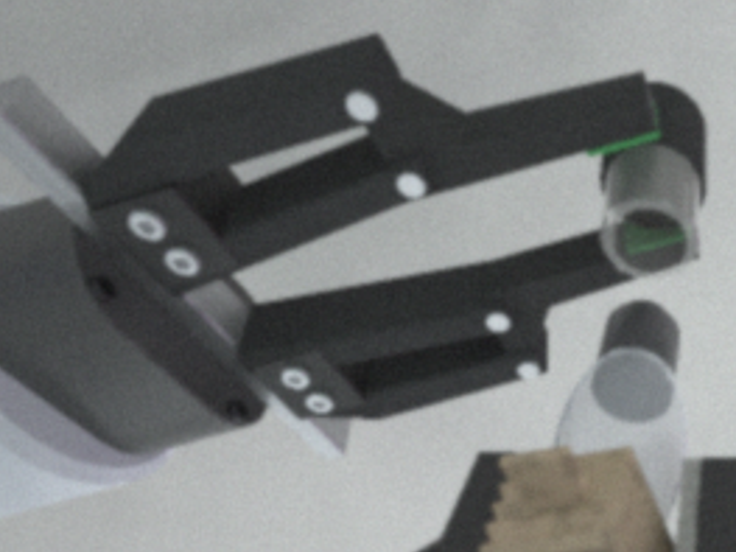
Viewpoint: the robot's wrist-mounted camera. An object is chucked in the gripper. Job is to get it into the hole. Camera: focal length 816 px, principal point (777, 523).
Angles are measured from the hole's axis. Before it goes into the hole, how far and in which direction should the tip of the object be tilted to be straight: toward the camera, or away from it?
8° toward the camera
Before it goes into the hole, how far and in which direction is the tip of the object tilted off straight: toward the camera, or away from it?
8° away from the camera
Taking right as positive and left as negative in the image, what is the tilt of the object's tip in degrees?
4°
